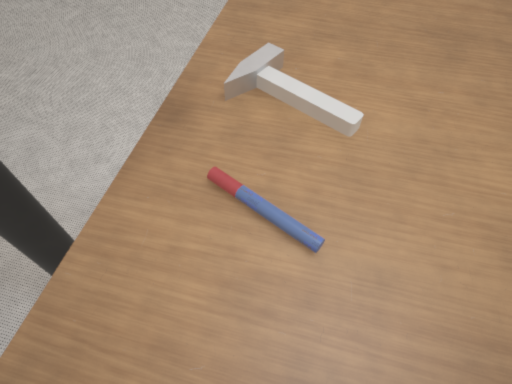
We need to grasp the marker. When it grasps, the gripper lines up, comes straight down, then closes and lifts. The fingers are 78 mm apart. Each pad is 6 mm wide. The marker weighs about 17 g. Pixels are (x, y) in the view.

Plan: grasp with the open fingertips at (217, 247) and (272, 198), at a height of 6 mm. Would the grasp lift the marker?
Yes
